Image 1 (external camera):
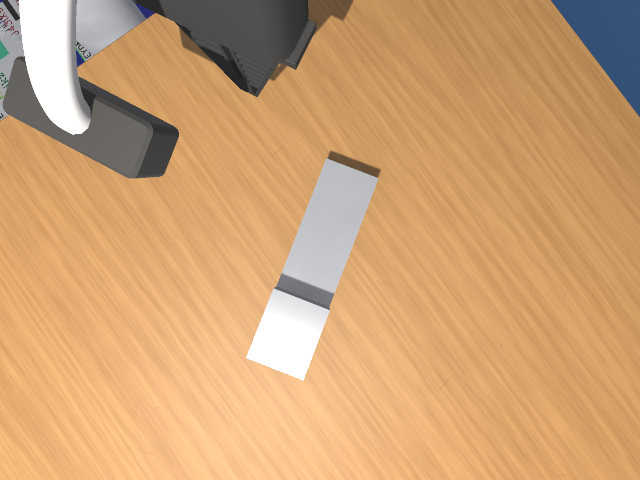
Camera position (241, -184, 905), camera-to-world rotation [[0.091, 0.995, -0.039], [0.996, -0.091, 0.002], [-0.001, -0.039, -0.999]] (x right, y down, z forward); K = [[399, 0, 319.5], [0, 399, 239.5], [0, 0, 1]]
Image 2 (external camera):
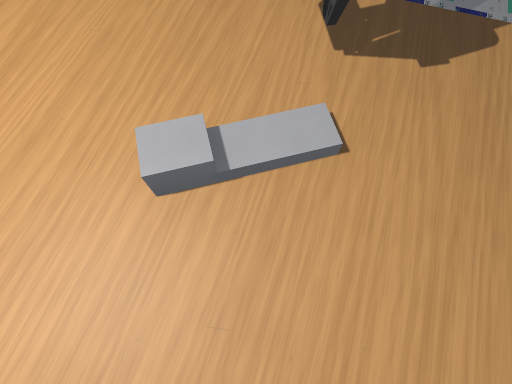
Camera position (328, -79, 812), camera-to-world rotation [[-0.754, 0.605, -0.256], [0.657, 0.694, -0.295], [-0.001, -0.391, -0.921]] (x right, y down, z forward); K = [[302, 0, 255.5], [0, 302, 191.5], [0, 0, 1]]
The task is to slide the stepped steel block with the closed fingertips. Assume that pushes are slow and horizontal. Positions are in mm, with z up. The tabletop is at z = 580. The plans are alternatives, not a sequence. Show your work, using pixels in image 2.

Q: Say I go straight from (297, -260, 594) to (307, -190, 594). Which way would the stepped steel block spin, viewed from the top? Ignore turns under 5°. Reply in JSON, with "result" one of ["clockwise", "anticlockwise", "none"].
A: Center of mass: (226, 148)
Path: (145, 123) to (183, 187)
Looking along the push, its line passes 46 mm right of the center of mass.
Pushing on the right turns it counterclockwise.
Answer: {"result": "anticlockwise"}

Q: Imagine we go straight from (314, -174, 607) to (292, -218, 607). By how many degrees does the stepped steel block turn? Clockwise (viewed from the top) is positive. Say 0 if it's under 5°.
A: Center of mass: (226, 148)
Path: (185, 199) to (175, 143)
Looking along the push, its line passes 38 mm left of the center of mass.
Pushing on the left turns it clockwise.
Answer: 23

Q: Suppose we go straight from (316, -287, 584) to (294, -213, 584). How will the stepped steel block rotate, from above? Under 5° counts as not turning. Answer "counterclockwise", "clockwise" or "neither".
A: Center of mass: (226, 148)
Path: (115, 122) to (183, 162)
Looking along the push, its line passes 27 mm right of the center of mass.
Pushing on the right turns it counterclockwise.
Answer: counterclockwise

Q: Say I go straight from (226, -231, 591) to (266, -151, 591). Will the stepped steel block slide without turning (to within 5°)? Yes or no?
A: Center of mass: (226, 148)
Path: (230, 102) to (255, 190)
Looking along the push, its line passes 15 mm left of the center of mass.
Pushing on the left turns it clockwise.
Answer: No

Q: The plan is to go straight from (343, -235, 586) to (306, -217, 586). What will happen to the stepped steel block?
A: Center of mass: (226, 148)
Path: (119, 178) to (167, 167)
The line of the push goes through the center of mass.
That leaves almost no lever to turn it.
Answer: It slides along with almost no turn.

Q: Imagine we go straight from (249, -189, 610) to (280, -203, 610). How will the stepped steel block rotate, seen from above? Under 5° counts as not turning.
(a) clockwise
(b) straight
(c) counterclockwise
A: Center of mass: (226, 148)
Path: (240, 134) to (198, 145)
Looking along the push, its line passes 1 mm left of the center of mass.
That leaves almost no lever to turn it.
Answer: b
